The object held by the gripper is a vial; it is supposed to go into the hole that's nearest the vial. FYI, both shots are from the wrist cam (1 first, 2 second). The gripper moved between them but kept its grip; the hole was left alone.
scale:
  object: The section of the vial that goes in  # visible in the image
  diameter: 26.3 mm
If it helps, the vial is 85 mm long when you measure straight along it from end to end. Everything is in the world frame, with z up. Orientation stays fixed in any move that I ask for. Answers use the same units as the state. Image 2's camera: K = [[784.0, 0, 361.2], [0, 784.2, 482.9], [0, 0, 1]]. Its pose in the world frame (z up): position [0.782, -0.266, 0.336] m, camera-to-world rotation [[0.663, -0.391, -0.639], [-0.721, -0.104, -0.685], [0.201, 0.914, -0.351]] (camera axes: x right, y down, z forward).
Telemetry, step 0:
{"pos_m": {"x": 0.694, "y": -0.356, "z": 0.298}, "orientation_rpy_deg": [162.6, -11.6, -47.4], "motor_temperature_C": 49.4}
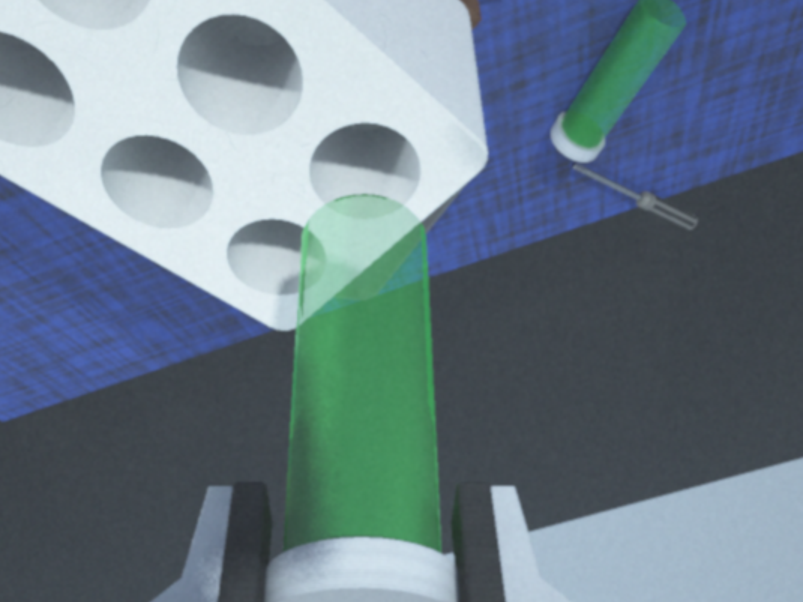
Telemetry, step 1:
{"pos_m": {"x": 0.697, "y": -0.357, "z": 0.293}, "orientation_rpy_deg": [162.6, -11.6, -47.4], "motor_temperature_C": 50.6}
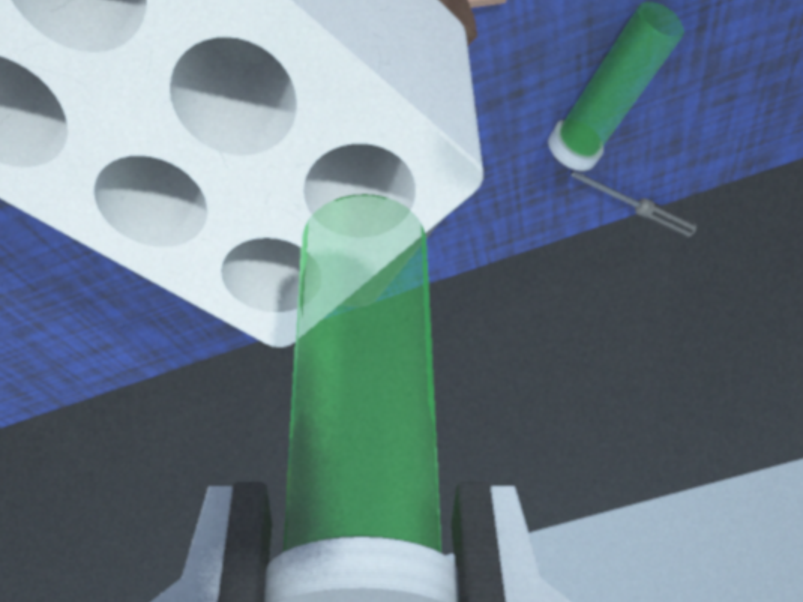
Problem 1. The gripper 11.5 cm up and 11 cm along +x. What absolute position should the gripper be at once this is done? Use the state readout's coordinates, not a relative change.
{"x": 0.807, "y": -0.357, "z": 0.408}
